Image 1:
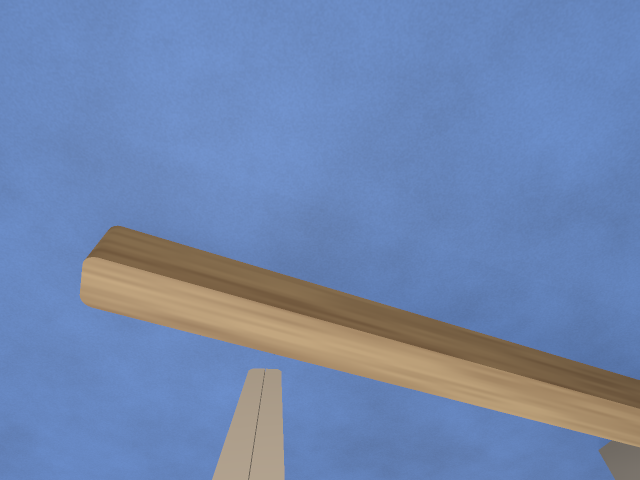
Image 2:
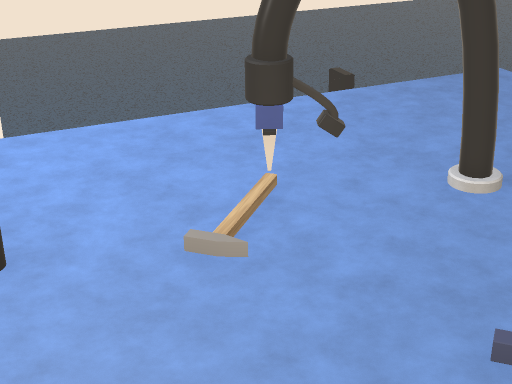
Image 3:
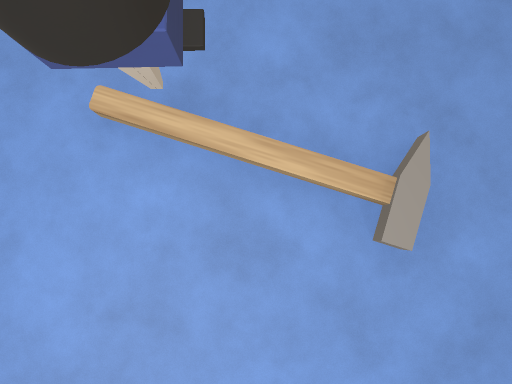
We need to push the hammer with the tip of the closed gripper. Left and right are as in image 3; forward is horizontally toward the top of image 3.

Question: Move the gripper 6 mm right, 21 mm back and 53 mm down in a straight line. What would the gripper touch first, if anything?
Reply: The hammer
